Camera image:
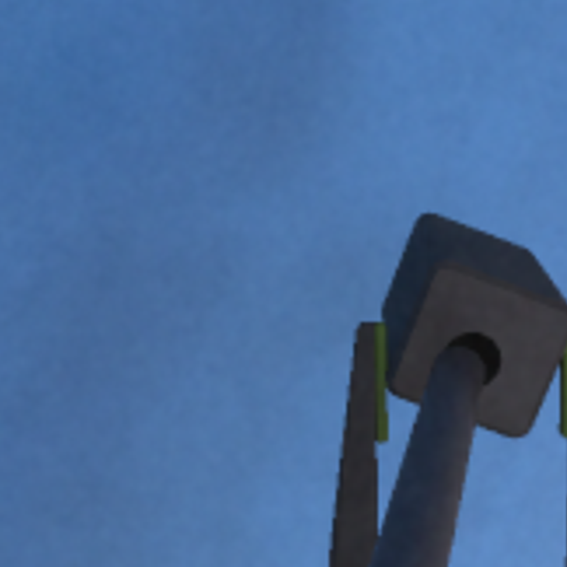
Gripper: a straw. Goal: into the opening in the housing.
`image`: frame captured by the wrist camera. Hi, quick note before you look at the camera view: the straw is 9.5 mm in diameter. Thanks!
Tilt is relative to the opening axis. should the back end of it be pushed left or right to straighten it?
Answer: right
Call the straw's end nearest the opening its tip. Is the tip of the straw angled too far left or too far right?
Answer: Too far right
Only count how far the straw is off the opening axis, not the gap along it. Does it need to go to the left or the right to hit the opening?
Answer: right
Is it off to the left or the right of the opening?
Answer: left
